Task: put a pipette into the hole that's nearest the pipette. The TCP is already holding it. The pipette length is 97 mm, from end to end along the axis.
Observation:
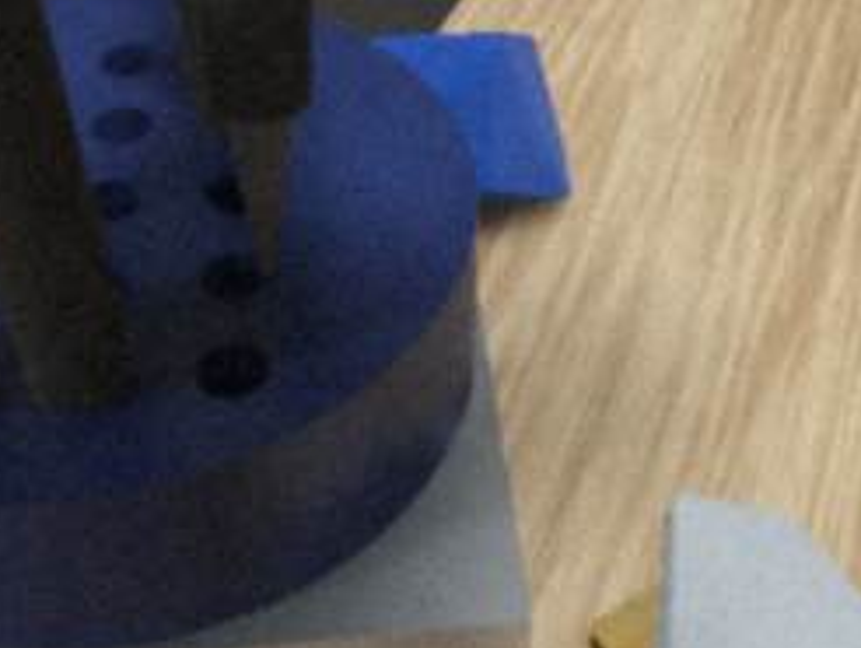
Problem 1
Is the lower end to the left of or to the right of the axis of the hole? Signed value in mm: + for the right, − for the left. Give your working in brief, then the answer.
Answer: Lower end at [267, 270], hole at [235, 275]
Gap along the axis ≈ 1.6 mm
Pushed straight in, it lands at [268, 277]
Its miss has a component of 32.8 px to the right
Scale that way ≈ 6.27 px/mm
Offset = 32.8 / 6.27 = 5.2 mm
Answer: +5.2
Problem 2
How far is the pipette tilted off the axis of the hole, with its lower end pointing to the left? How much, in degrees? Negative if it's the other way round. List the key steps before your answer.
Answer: Lower end at [267, 270]
30 mm back along its center line: [259, 102]
If it were straight, that would be at [245, 115]
The difference has a component of 16.6 px to the right
At about 7.0 px/mm, that's 16.6 / 7.0 = 2.4 mm
Its back end leans asin(2.4 / 30) = 5° that way, so its lower end points to the left
Answer: +5
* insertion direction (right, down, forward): [-0.03, 0.69, 0.73]
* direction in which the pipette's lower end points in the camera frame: [-0.08, 0.77, 0.63]
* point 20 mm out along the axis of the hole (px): [218, 177]
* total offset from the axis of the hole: 5.5 mm
